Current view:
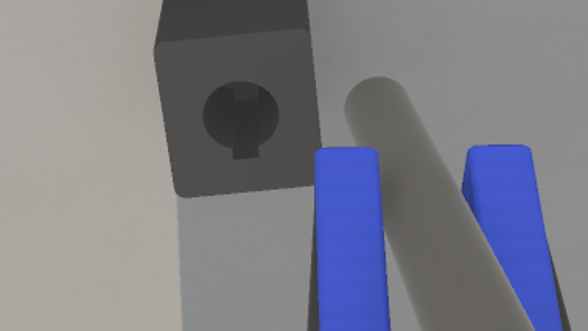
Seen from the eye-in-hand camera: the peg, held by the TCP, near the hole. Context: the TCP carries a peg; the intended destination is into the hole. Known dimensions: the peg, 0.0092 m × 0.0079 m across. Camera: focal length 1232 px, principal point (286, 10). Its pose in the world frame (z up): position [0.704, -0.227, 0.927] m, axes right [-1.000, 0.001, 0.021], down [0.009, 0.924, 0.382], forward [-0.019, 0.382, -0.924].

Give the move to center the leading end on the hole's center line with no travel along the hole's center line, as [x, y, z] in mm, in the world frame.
[15.9, 1.6, 0.0]
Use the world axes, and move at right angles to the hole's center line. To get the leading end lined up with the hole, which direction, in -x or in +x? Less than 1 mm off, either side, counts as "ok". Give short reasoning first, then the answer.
Move right ≈ -16.0 mm, along [-1.00, -0.08, 0.00]
Move away from the camera ≈ 0.3 mm, along [-0.08, 1.00, 0.00]
x: -16.0 × -1.0 + 0.3 × -0.08 = 16.0 mm
Final answer: +x
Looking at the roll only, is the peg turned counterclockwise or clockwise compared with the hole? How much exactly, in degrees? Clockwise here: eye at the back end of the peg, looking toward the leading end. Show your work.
Across its leading end, its midline runs from (344, 110) to (411, 107)
Matched to the hole, that would run from (344, 112) to (411, 104)
So it's rolled about 5° clockwise
Final answer: clockwise, 5 degrees
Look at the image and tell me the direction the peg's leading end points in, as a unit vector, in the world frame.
[0.05, 0.15, -0.99]
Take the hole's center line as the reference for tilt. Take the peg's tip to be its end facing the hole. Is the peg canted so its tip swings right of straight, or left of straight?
Left
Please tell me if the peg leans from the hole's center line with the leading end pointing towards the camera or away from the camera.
away
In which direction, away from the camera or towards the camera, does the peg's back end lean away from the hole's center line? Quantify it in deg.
towards, 8 degrees
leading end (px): (377, 108)
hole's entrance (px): (240, 115)
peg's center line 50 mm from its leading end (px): (468, 315)
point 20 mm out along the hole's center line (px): (238, 205)
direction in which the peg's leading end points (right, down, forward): [-0.07, -0.24, 0.97]
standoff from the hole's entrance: 1.6 mm
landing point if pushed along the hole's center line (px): (376, 102)
